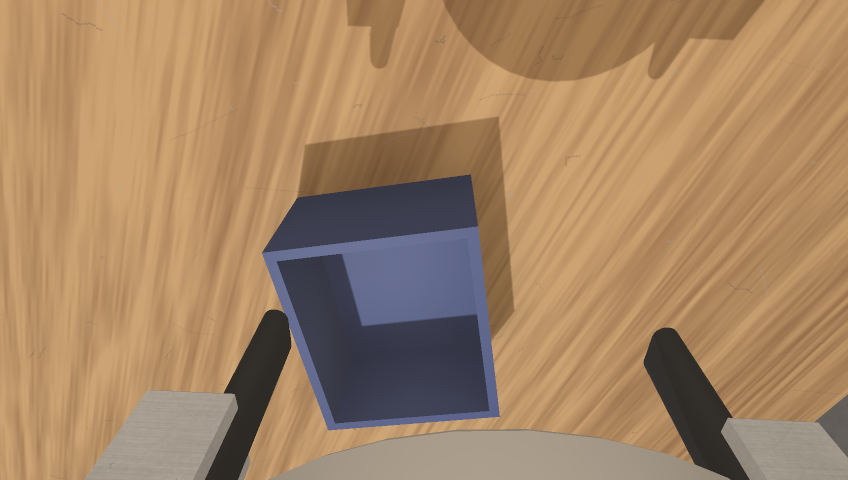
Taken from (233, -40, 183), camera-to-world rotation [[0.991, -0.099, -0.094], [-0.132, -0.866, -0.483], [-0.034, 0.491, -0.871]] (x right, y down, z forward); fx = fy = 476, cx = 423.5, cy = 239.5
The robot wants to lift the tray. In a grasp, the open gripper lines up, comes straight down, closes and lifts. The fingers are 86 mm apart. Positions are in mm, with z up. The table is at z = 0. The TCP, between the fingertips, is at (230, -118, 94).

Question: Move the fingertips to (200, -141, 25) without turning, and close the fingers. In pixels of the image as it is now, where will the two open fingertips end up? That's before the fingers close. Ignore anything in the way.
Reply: (280, 266) and (495, 275)

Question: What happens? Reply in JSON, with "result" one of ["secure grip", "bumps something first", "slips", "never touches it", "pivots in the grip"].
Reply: {"result": "secure grip"}
